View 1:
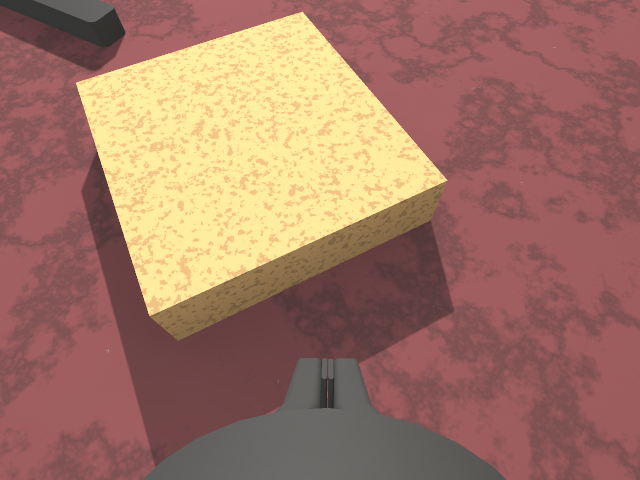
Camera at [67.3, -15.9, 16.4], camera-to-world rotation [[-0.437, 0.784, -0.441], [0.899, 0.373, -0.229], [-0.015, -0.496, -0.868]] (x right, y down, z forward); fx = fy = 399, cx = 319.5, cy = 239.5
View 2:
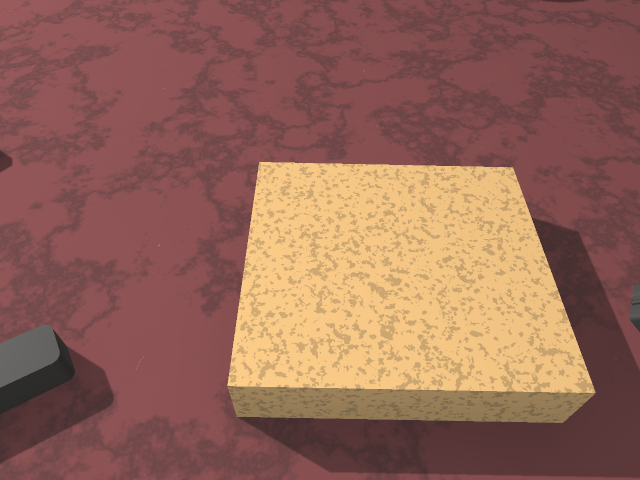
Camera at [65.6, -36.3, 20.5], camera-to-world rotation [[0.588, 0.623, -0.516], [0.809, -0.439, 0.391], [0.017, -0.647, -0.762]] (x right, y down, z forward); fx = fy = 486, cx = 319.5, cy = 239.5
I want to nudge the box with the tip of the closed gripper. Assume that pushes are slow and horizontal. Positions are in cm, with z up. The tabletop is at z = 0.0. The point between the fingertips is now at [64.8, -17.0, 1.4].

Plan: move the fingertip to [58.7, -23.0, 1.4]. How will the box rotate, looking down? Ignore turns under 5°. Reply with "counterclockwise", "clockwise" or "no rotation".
no rotation
